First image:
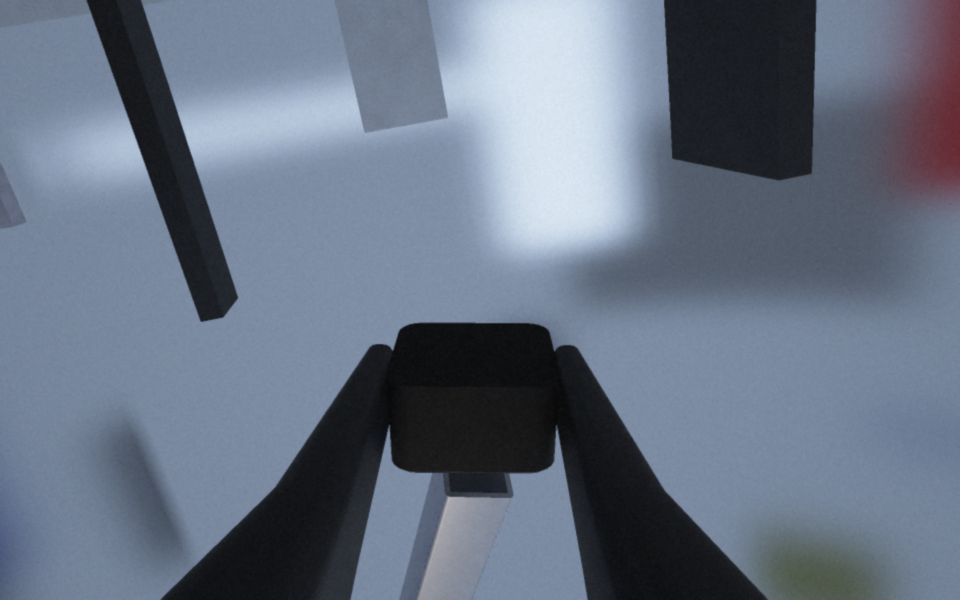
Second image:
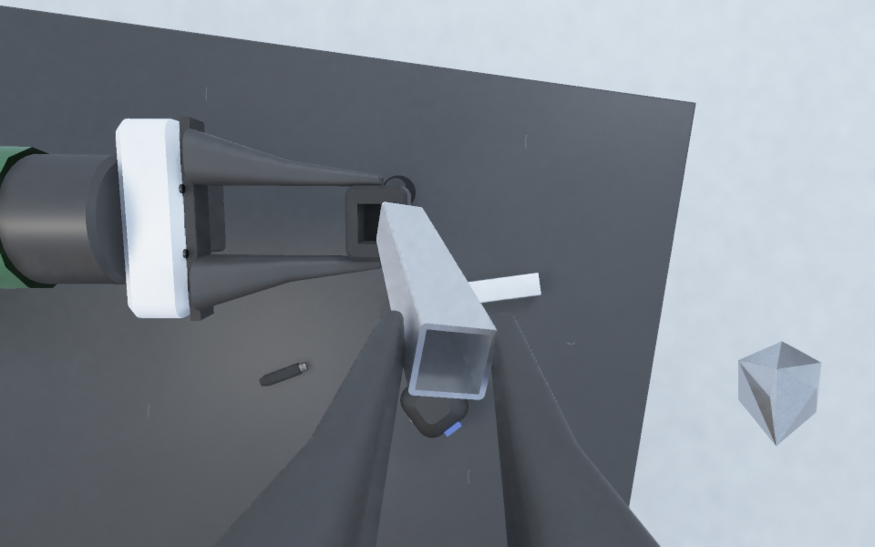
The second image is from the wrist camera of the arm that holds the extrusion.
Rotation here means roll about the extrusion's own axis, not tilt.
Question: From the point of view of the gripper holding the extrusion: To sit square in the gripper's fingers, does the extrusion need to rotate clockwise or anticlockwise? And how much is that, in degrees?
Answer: 11° anticlockwise
